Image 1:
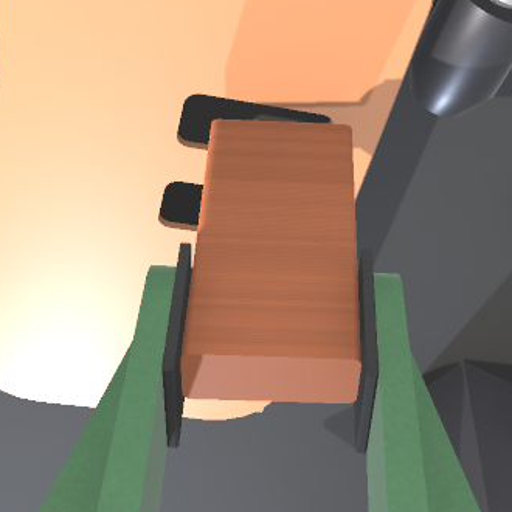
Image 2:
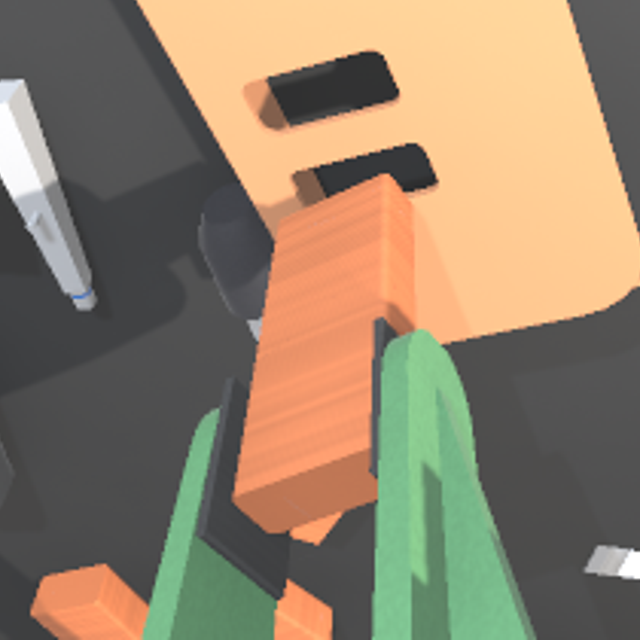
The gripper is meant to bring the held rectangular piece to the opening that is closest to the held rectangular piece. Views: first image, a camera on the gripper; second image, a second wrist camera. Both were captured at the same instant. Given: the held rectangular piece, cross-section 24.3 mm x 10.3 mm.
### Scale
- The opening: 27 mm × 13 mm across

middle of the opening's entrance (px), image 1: (255, 131)
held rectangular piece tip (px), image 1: (281, 143)
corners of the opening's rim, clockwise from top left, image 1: (186, 91), (337, 117), (319, 168), (174, 145)
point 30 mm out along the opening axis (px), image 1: (251, 261)
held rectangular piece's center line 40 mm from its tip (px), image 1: (272, 333)
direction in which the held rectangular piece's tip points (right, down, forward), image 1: [-0.01, -0.61, 0.79]
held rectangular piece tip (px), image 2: (345, 215)
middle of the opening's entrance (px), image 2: (364, 182)
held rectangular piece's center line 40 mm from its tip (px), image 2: (329, 433)
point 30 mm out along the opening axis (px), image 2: (351, 325)
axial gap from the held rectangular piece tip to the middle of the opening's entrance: 4.7 mm
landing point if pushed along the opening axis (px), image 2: (347, 195)
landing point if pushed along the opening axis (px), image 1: (281, 125)

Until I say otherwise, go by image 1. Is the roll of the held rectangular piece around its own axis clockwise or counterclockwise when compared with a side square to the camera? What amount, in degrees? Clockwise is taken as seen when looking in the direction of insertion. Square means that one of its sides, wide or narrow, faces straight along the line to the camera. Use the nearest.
0 degrees

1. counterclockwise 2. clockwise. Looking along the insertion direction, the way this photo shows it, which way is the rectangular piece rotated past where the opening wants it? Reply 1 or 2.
1

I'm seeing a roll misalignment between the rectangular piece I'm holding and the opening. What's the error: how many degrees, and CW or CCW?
11° CCW

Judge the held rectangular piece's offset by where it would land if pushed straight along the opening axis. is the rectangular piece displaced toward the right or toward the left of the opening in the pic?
toward the right

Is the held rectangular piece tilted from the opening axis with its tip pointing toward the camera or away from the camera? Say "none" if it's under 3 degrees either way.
none

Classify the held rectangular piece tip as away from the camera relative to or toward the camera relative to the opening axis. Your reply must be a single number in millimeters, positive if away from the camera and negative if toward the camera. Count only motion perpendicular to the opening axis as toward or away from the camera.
-1.4

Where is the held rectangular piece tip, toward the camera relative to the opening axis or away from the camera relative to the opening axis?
toward

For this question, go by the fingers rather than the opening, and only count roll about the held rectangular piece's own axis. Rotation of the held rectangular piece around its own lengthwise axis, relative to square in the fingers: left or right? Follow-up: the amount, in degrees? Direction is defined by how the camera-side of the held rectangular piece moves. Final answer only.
0 degrees

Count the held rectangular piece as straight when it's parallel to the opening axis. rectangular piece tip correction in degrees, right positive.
-2

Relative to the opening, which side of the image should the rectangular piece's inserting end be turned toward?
Left
